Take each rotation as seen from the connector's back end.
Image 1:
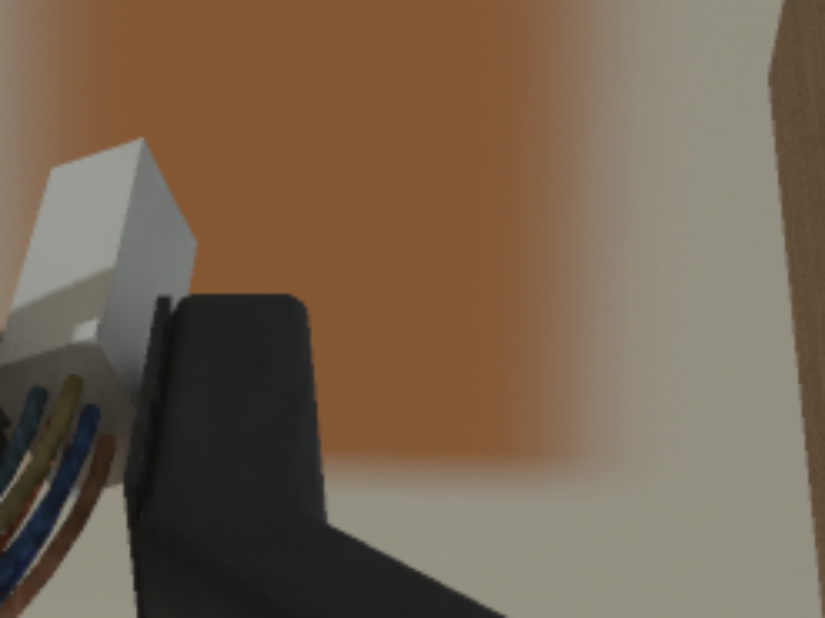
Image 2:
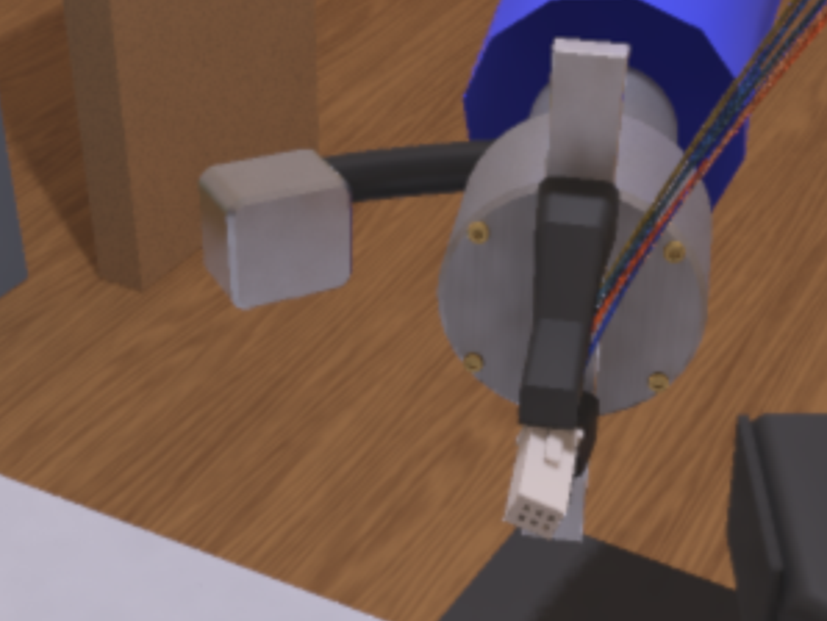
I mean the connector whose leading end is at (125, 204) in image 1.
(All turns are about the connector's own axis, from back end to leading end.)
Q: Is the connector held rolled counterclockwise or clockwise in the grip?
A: counterclockwise

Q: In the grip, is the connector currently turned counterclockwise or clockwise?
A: counterclockwise
